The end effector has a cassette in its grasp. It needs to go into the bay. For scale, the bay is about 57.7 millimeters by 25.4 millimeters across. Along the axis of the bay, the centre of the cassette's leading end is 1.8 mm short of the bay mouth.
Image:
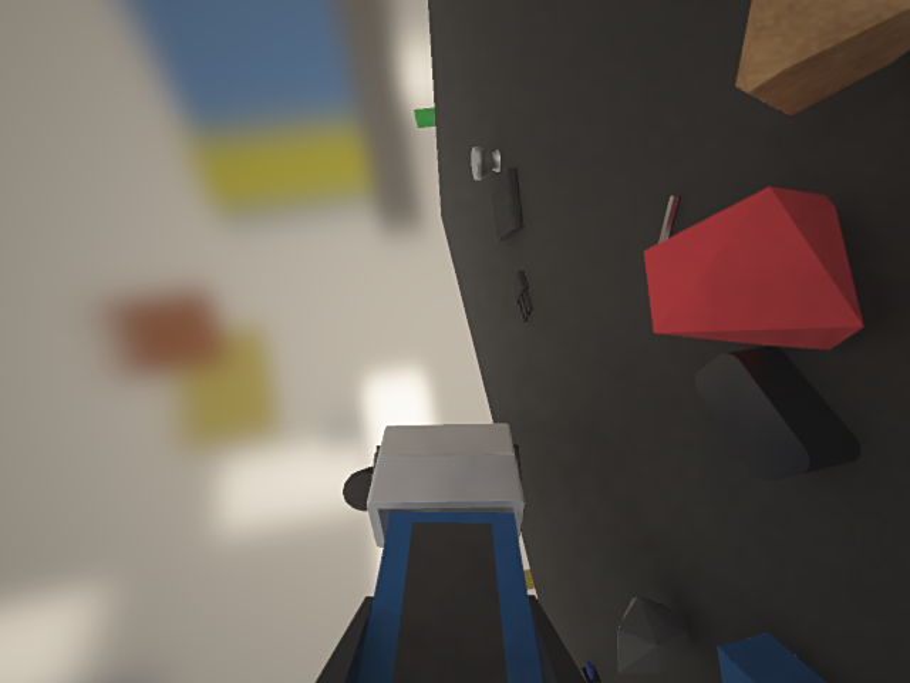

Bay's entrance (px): (446, 525)
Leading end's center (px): (452, 526)
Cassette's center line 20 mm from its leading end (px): (451, 576)
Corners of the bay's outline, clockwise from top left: (377, 509), (514, 506), (509, 540), (384, 542)
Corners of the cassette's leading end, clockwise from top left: (391, 511), (512, 512), (509, 540), (395, 539)
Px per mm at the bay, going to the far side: 1.3
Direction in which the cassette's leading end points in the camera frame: [0.00, -0.45, 0.89]
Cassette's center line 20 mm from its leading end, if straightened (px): (452, 577)
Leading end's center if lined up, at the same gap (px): (446, 529)
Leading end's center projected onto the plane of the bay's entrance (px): (452, 522)
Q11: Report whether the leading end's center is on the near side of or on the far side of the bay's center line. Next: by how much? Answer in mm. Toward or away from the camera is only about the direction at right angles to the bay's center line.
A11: 2 mm to the near side
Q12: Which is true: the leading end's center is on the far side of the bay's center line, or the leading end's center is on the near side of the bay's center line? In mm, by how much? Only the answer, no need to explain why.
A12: 2 mm to the near side
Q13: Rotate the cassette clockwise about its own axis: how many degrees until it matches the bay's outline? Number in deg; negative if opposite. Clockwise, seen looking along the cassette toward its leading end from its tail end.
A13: -1
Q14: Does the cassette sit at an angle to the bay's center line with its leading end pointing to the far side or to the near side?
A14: Far side
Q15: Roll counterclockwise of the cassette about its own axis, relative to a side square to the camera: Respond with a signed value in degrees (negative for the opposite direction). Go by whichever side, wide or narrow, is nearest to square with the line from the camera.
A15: 0
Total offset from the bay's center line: 3 mm
